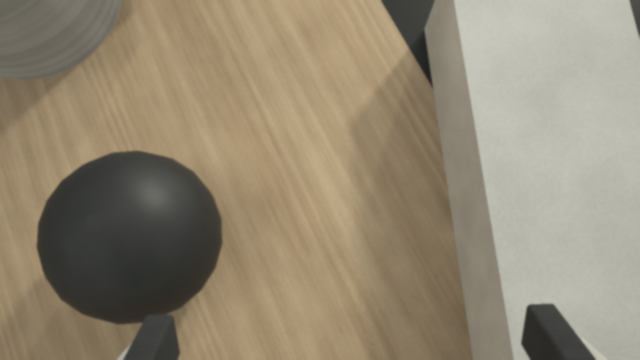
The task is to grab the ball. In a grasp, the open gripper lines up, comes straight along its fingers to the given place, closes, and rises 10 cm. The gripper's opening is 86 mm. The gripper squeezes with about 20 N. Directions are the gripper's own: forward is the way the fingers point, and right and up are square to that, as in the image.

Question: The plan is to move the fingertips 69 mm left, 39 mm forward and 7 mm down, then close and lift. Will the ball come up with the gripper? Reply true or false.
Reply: true
